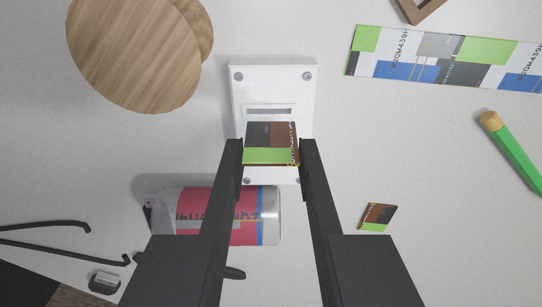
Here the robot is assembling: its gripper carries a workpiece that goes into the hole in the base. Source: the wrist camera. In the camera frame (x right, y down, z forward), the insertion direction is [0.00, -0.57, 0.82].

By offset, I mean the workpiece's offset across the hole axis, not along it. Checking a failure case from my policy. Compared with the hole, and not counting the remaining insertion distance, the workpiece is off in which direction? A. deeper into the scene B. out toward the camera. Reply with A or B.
B
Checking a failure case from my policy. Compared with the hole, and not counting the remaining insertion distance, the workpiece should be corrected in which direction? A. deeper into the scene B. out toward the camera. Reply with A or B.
A
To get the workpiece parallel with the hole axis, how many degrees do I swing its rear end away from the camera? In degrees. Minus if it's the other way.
-5
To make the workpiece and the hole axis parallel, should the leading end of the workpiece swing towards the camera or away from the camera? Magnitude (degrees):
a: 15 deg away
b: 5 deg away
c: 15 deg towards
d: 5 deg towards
b
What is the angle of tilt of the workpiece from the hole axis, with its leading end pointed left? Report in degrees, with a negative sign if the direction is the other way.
0
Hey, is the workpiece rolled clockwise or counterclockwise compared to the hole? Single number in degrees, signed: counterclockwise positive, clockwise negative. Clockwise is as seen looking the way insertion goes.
0
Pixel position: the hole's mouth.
(268, 111)
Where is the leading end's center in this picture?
(271, 122)
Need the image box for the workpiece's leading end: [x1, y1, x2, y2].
[247, 120, 294, 124]
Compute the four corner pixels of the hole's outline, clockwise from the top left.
(246, 109), (291, 108), (290, 114), (246, 114)
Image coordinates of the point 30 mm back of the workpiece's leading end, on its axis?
(270, 161)
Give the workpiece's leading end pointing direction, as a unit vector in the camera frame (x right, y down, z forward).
[0.00, -0.64, 0.77]
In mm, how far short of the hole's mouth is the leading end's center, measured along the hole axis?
17.4 mm
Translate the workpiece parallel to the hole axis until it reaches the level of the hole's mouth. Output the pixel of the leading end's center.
(271, 107)
